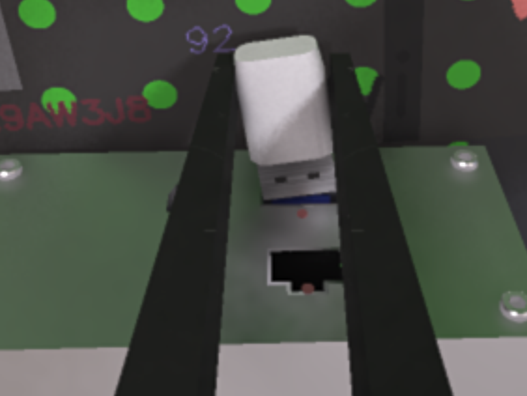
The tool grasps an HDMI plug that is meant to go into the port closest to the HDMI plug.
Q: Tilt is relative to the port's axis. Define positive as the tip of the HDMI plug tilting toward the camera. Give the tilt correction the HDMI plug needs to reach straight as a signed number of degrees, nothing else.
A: -6.1

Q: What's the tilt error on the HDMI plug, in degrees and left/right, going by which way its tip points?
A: 9.1° right
